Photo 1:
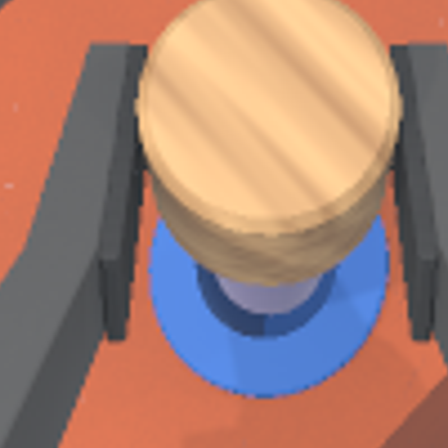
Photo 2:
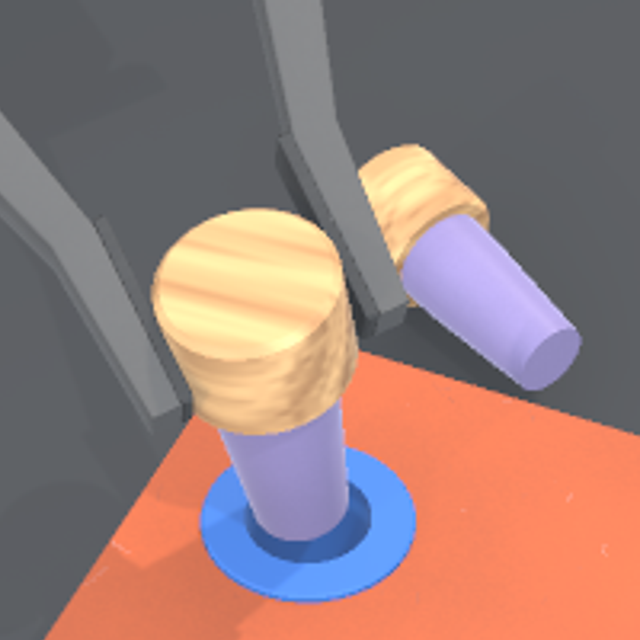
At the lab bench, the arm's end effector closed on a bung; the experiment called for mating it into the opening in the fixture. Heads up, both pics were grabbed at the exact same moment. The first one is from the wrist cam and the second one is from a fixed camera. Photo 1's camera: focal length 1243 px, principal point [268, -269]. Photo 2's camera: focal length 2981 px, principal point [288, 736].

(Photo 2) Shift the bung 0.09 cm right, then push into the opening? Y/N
No. Tilt the bung's rear end 8° right and 8° away from the camera, pivoting on its tip. Then make that move, and slide it straight in.
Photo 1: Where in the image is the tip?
[268, 255]
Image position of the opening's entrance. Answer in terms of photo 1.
[266, 259]
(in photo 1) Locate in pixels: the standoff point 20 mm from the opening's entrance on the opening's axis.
[232, 217]
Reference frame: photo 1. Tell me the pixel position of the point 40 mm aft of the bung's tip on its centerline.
[268, 124]
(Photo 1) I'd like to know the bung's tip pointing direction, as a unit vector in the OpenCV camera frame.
[0.00, 0.63, 0.78]
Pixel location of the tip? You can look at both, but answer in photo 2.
[301, 501]
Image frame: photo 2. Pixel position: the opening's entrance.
[308, 516]
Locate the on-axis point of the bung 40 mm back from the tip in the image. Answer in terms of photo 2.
[254, 313]
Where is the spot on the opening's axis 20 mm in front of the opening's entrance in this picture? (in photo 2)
[306, 410]
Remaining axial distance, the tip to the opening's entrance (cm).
0.31 cm
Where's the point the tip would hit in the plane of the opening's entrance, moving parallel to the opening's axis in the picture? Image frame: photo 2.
[301, 517]
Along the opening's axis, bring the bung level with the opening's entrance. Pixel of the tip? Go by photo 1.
[273, 261]
